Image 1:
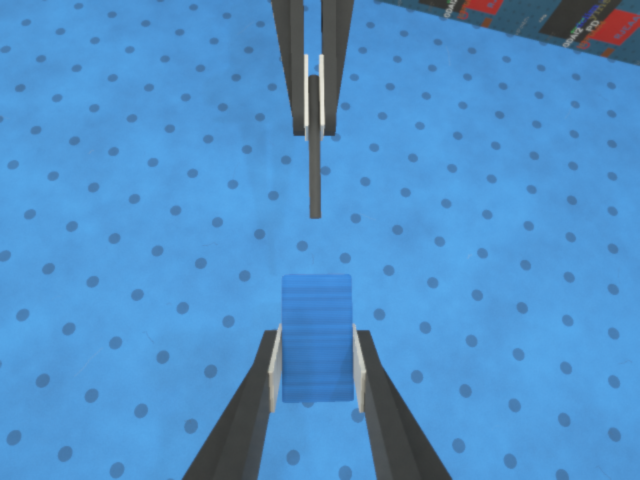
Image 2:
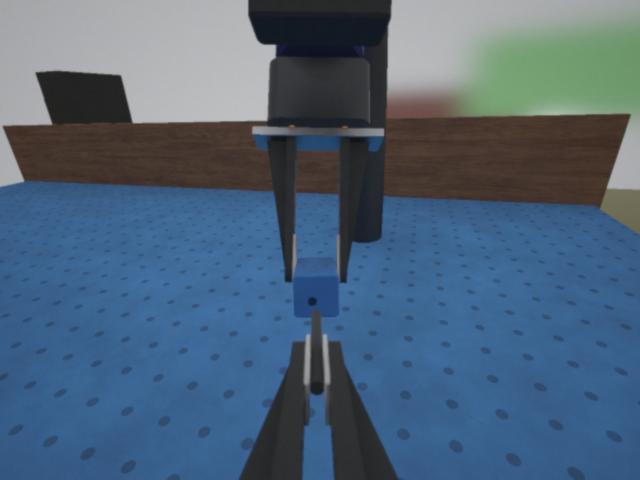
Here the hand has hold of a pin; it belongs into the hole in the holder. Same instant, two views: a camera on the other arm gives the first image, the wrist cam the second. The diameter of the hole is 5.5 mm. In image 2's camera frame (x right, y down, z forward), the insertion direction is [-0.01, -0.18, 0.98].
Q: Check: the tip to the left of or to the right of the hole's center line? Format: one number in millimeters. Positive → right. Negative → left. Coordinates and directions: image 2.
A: 2
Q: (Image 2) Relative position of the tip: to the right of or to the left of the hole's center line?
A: Right
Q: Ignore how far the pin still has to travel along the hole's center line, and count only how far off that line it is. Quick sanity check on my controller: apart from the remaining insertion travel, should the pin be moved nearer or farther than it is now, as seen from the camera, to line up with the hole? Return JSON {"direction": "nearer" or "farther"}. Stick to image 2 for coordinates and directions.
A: {"direction": "farther"}
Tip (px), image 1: [315, 218]
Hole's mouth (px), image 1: [321, 274]
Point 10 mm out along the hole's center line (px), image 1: [321, 249]
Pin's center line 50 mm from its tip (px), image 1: [313, 99]
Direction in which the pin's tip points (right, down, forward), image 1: [0.01, 1.00, -0.08]
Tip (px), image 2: [316, 314]
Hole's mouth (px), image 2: [312, 302]
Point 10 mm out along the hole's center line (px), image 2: [311, 308]
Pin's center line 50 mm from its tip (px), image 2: [316, 371]
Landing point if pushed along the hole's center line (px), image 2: [316, 298]
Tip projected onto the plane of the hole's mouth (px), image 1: [316, 274]
